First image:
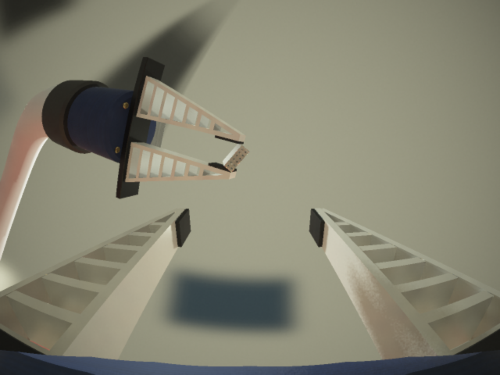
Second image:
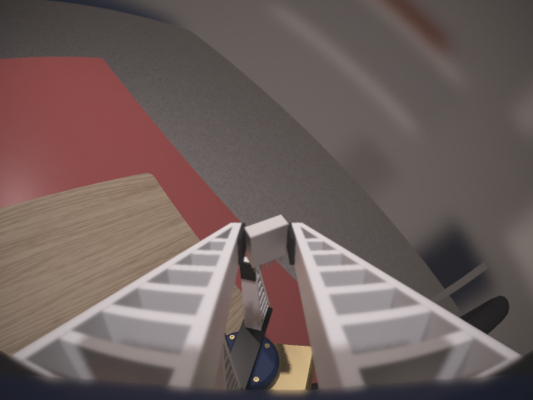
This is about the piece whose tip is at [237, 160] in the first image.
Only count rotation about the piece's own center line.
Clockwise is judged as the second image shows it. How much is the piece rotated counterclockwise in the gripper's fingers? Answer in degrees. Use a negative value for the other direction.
+27
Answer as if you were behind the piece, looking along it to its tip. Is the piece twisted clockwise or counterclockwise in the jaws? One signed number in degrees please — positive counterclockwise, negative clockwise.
+27
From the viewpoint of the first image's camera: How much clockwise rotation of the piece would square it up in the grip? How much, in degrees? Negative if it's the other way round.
-27
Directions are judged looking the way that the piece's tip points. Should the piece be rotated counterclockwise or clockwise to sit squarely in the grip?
clockwise
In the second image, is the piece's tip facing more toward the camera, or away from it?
away
